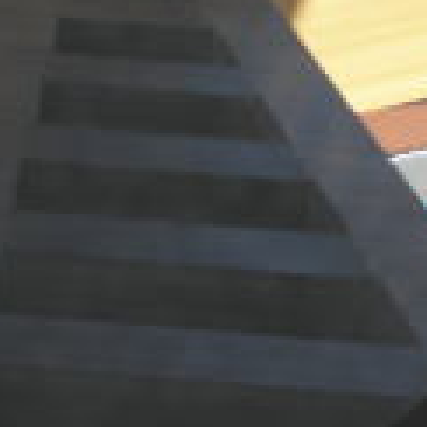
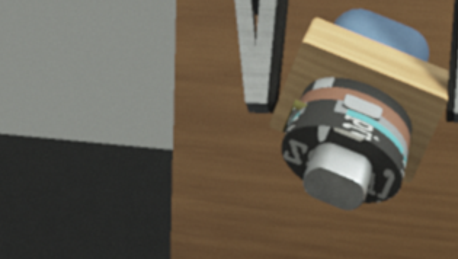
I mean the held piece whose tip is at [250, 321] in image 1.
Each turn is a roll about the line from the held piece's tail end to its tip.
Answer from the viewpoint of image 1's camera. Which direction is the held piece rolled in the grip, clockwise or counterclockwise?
Counterclockwise

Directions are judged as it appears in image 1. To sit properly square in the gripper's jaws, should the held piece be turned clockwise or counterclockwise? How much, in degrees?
20° clockwise

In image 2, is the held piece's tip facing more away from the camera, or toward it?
Toward

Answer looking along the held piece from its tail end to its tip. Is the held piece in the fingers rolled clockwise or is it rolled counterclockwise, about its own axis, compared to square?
Counterclockwise
